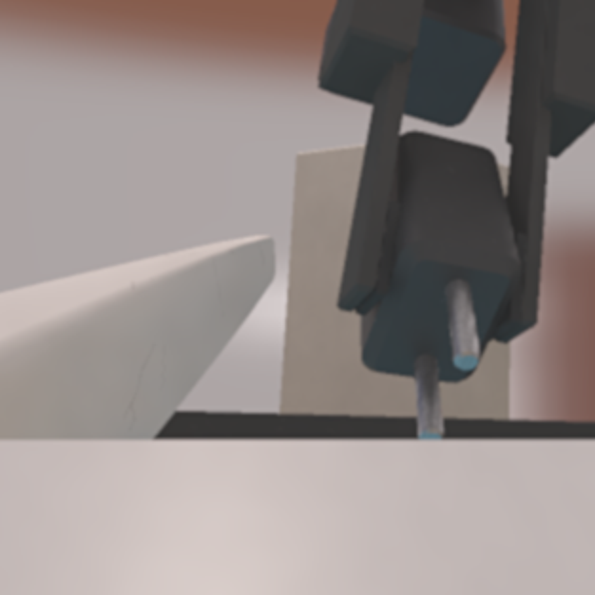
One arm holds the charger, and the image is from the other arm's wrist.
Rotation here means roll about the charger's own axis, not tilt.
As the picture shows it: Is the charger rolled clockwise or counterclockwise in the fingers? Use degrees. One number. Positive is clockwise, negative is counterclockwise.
-2.6
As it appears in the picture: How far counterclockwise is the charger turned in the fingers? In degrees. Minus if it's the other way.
2.6
